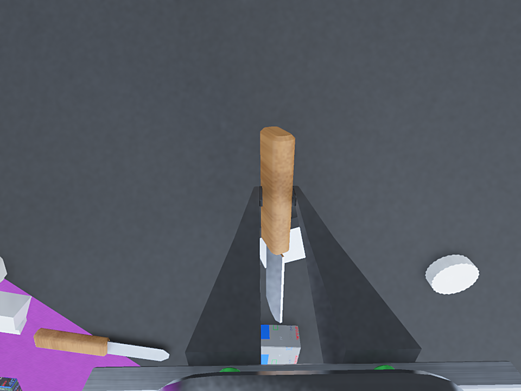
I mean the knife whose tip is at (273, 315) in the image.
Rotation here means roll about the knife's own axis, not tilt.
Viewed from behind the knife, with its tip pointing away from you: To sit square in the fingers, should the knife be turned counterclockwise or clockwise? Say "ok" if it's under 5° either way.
Clockwise
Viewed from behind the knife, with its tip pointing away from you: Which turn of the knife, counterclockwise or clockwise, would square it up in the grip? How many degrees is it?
Clockwise, 21°
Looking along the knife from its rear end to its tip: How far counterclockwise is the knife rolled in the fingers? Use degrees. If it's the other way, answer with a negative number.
21
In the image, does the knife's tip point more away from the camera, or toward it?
Away
